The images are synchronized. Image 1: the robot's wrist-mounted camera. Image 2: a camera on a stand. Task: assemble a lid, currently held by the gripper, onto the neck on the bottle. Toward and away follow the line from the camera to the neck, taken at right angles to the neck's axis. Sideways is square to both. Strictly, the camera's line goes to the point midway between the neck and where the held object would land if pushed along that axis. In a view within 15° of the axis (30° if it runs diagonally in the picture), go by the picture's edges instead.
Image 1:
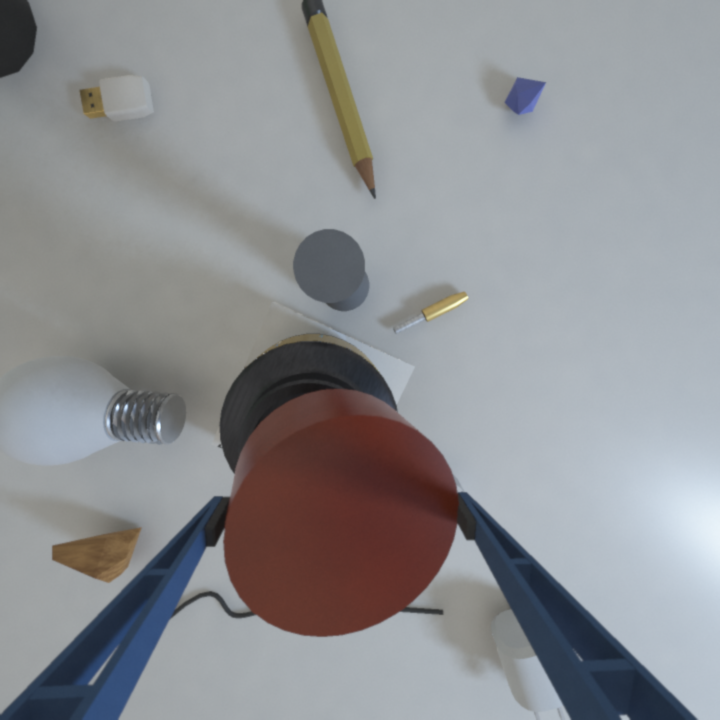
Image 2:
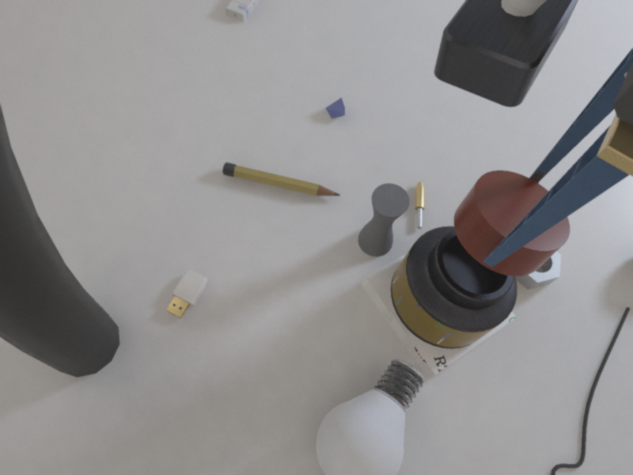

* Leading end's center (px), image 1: (332, 479)
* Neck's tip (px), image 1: (309, 448)
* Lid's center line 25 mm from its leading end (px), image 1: (349, 527)
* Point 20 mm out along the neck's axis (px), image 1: (306, 473)
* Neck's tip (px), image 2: (475, 262)
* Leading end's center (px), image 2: (498, 235)
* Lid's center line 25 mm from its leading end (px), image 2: (521, 209)
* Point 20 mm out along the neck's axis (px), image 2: (489, 248)
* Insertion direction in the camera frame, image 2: [-0.17, 0.49, 0.86]
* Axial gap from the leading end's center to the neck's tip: 24.6 mm
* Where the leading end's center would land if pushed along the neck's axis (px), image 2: (480, 253)
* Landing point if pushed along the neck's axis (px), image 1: (331, 448)
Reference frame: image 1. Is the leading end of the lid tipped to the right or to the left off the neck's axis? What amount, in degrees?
Left, 9 degrees
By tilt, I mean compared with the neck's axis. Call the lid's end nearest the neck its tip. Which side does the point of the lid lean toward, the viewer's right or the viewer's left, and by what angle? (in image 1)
The viewer's left, 9°
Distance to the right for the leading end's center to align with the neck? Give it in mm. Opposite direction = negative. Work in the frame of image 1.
-8.4
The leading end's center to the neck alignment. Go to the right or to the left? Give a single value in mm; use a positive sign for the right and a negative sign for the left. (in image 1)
-8.4
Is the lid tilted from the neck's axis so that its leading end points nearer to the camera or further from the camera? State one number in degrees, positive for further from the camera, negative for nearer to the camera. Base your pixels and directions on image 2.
-9
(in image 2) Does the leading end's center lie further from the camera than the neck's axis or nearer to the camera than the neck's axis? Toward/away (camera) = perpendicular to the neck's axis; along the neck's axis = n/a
Further
